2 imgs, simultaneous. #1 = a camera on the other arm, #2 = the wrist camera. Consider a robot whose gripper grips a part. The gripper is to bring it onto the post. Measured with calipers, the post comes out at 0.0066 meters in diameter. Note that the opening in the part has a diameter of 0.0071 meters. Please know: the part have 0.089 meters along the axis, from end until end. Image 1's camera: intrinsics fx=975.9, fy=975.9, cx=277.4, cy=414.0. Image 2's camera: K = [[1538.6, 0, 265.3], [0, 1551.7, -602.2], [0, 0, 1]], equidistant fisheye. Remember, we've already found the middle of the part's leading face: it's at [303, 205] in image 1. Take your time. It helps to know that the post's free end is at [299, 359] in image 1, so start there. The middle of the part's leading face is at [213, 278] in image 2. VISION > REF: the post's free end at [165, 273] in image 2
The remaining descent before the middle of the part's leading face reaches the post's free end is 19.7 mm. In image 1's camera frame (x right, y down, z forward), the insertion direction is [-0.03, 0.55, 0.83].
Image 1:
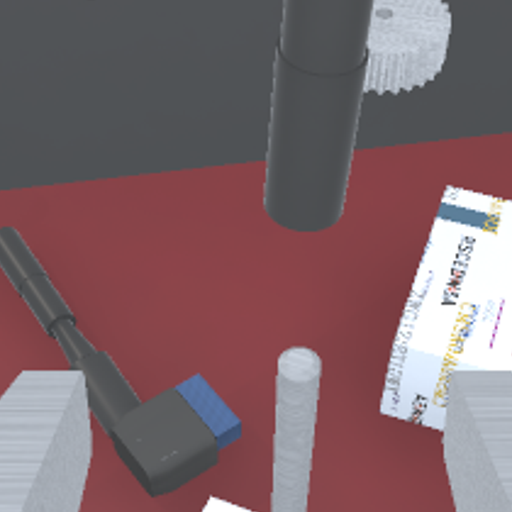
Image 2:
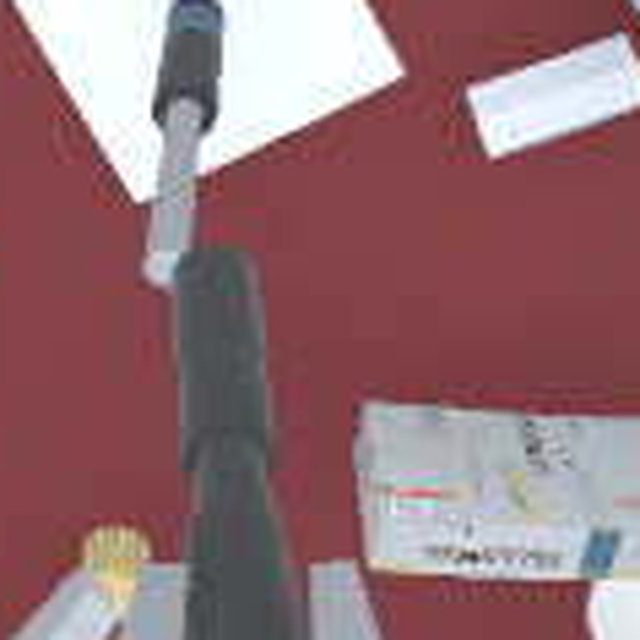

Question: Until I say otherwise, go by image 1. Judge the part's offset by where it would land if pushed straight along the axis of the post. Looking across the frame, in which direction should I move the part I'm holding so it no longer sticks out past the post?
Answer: To the right.
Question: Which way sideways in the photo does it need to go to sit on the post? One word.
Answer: right
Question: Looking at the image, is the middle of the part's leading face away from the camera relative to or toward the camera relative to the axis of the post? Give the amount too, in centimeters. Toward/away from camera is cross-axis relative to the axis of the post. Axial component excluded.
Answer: Away, 1.23 cm
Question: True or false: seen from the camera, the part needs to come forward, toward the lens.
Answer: True
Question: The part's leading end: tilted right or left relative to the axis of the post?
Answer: Left
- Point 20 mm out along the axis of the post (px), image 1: [306, 269]
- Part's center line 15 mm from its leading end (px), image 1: [314, 117]
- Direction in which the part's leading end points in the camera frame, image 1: [-0.07, 0.59, 0.81]
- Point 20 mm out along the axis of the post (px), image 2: [157, 338]
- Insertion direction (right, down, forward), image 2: [-0.01, 0.08, 1.00]
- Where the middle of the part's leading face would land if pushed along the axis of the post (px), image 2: [217, 217]
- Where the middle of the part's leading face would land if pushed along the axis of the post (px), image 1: [297, 296]
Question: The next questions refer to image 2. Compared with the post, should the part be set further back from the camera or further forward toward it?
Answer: Further back
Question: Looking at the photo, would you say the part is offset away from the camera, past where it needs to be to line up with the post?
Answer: No
